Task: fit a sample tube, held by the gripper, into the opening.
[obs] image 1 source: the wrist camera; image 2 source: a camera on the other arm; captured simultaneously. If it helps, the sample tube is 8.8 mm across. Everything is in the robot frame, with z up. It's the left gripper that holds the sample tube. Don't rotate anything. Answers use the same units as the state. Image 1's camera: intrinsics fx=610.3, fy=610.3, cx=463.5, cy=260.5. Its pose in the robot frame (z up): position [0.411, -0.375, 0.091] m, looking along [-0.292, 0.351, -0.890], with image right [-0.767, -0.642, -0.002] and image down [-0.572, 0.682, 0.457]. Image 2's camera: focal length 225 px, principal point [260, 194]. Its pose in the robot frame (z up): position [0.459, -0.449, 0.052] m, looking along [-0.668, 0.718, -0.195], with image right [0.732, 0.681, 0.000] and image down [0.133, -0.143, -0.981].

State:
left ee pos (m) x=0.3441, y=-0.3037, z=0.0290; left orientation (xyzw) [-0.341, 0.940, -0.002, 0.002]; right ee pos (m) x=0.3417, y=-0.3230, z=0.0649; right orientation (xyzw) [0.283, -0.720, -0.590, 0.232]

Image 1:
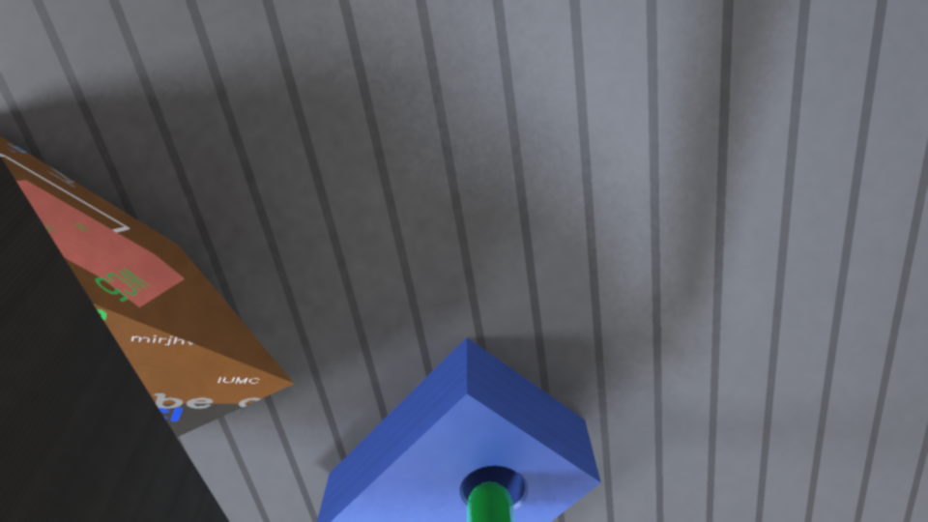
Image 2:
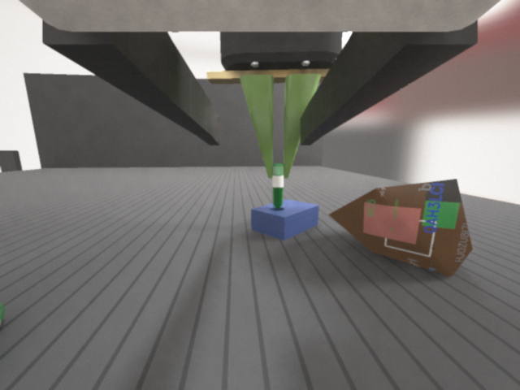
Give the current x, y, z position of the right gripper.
x=0.3417, y=-0.3230, z=0.0649
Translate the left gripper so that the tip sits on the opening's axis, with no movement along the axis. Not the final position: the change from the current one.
x=-0.0013, y=0.0000, z=0.0000
